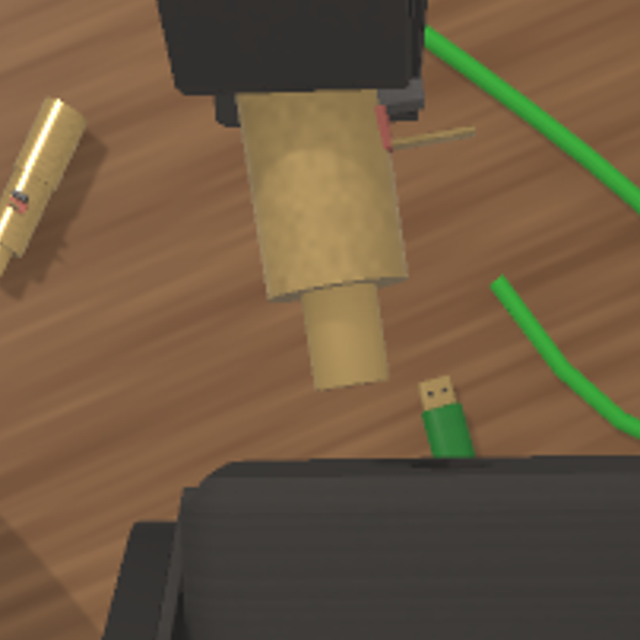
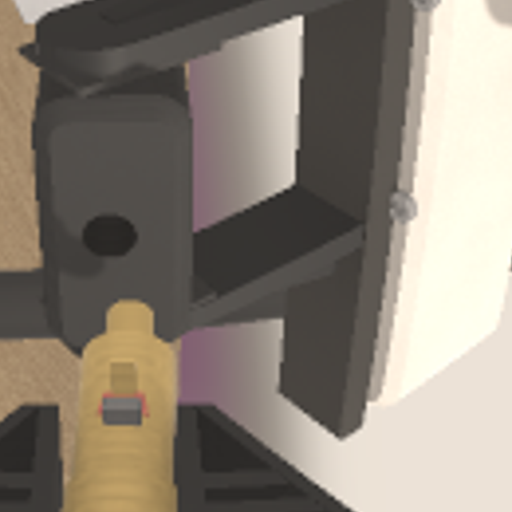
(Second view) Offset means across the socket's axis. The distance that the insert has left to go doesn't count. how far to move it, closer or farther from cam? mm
closer, 6.7 mm
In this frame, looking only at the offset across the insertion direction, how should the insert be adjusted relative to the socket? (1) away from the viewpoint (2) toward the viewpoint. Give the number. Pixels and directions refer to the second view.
2
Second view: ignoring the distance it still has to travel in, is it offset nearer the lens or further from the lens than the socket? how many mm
further from the lens, 6.7 mm
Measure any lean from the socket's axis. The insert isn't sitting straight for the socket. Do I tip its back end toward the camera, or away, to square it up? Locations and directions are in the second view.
Toward
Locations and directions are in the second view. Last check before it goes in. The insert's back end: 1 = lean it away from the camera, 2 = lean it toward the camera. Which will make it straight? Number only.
2
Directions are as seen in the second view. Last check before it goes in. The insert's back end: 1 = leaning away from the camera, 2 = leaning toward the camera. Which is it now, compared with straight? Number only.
1
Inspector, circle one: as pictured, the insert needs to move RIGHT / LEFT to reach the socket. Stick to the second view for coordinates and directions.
Left
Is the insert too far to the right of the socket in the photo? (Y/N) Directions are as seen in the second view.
Y
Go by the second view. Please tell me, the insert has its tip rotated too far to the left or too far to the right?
Too far to the right.
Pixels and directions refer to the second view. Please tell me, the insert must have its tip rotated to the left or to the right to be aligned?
To the left.
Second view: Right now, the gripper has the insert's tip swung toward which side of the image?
Right
